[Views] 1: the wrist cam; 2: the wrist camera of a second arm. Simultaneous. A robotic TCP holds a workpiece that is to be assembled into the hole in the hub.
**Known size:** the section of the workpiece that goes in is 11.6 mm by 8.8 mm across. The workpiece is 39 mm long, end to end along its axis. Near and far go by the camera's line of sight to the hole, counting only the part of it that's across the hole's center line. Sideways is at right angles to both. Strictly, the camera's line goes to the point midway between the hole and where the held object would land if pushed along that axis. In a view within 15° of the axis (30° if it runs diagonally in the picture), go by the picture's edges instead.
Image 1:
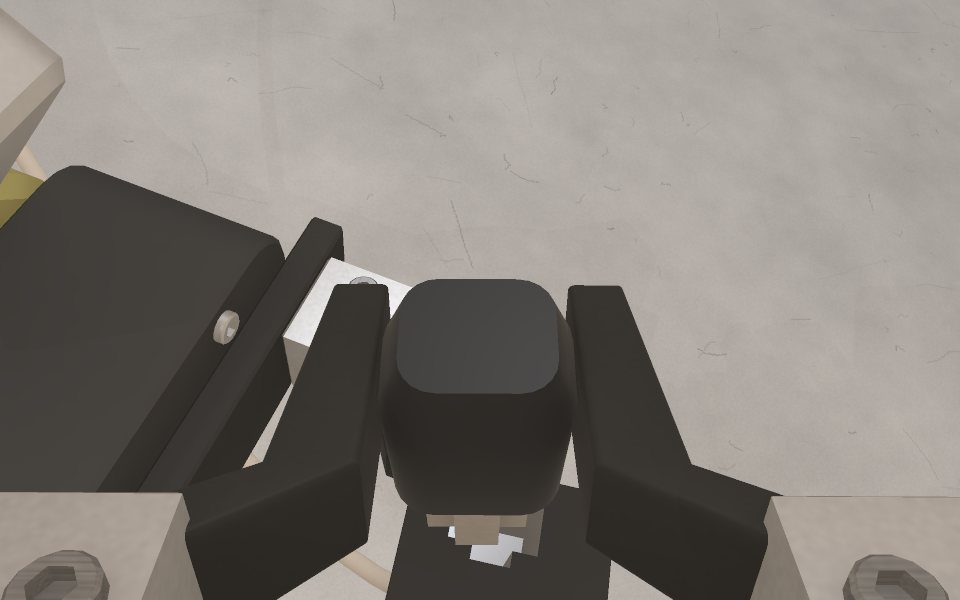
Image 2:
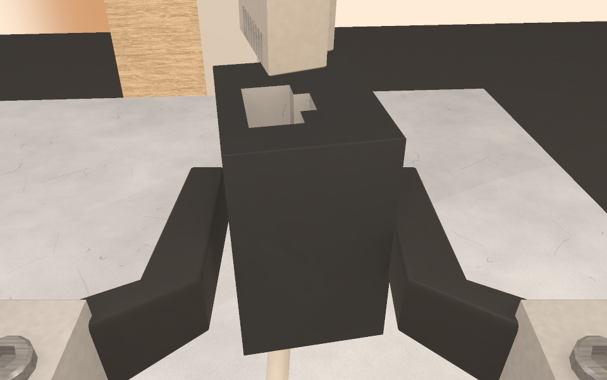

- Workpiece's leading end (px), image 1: (477, 500)
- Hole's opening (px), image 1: (497, 520)
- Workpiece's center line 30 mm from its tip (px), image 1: (477, 384)
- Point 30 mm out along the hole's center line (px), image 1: (545, 428)
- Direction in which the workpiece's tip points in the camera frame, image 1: [-0.01, 0.56, 0.83]
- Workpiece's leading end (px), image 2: (281, 48)
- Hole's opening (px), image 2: (270, 104)
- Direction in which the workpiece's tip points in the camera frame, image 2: [-0.02, 0.74, 0.67]
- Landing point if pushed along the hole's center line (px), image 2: (283, 116)
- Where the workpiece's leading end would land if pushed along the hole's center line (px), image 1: (467, 522)

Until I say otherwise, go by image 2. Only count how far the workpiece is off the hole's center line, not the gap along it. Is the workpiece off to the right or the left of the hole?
It's off to the right.

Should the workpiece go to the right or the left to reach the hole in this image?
The left

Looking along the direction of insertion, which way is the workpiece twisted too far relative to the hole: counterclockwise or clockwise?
counterclockwise

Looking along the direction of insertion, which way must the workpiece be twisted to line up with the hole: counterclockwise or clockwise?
clockwise

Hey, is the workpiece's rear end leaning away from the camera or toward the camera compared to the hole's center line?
Toward

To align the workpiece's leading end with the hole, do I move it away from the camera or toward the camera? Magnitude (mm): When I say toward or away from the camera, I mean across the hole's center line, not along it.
Away, 3.6 mm

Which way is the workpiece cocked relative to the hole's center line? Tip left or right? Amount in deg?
Left, 1.2°
